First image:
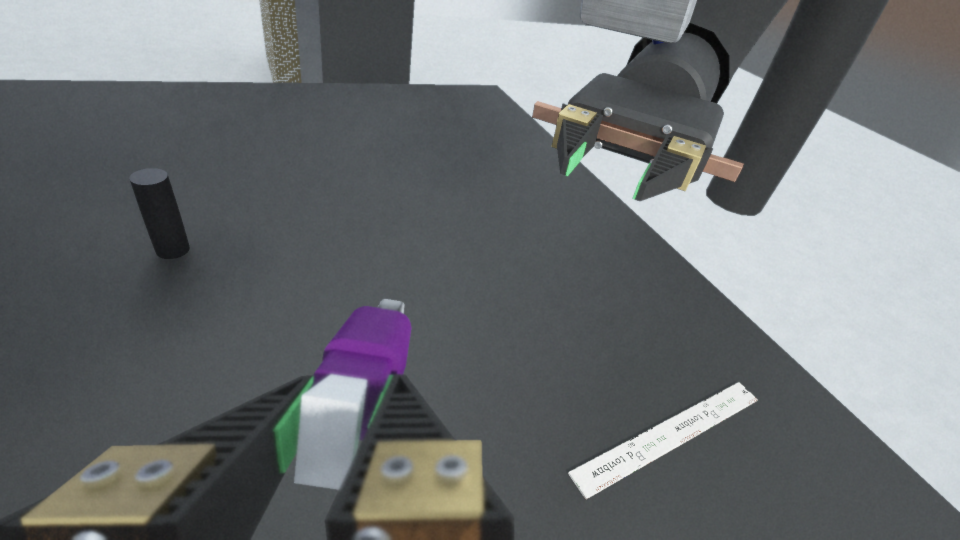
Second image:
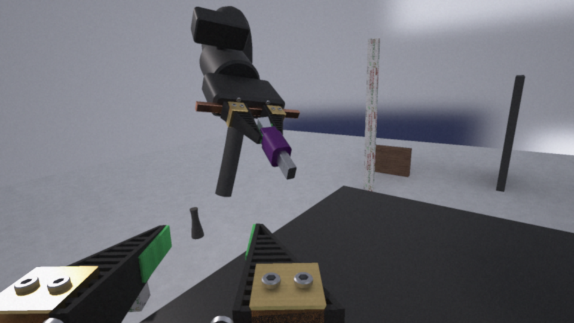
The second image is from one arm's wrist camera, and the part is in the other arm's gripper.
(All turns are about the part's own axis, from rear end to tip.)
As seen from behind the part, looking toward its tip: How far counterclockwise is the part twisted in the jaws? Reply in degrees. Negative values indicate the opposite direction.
-11
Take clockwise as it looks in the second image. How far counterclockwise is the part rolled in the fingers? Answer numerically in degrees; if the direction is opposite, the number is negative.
11
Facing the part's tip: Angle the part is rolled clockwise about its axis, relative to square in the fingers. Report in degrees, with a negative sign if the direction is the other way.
-11
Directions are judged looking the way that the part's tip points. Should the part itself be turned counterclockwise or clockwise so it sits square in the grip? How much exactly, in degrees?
Counterclockwise, 11 degrees
